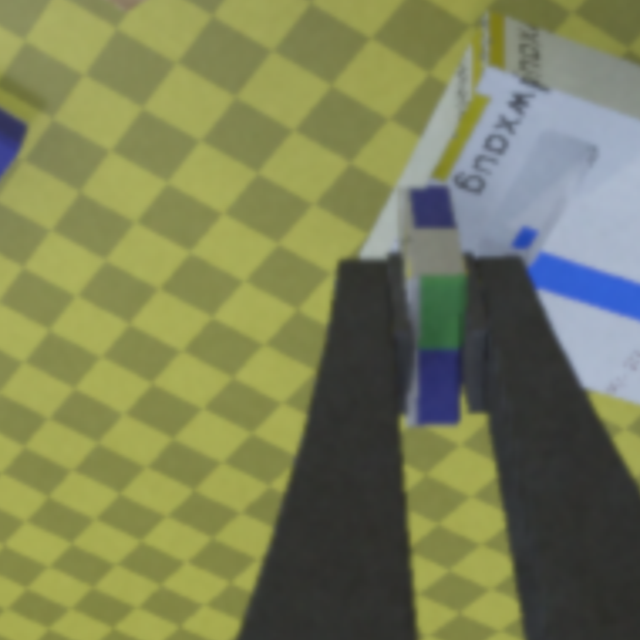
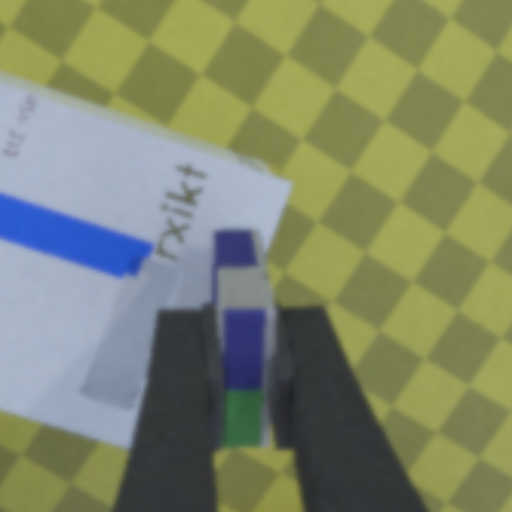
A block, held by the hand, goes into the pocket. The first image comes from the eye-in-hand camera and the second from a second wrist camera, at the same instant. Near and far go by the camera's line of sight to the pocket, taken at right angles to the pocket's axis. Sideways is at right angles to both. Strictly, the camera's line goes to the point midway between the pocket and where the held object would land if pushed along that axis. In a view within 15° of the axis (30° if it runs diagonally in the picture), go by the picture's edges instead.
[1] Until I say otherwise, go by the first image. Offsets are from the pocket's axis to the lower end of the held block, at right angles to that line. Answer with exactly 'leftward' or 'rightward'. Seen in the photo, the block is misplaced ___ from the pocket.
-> leftward

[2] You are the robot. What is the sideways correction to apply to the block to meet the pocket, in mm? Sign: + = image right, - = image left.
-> +13.1 mm

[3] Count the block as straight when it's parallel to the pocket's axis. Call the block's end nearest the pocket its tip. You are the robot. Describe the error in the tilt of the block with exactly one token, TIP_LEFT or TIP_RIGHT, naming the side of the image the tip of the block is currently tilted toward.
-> TIP_LEFT

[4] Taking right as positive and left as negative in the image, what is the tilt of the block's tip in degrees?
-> -6°

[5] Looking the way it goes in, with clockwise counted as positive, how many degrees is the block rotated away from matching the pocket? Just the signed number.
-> -21

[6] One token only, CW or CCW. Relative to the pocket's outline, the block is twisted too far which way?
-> CCW

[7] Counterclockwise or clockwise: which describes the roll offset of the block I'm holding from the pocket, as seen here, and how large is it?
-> Counterclockwise, 21°.

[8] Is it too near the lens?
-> No

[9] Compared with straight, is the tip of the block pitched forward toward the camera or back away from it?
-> The tip is pitched back away from the camera.

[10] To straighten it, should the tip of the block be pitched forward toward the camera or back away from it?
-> The tip should be pitched forward toward the camera.
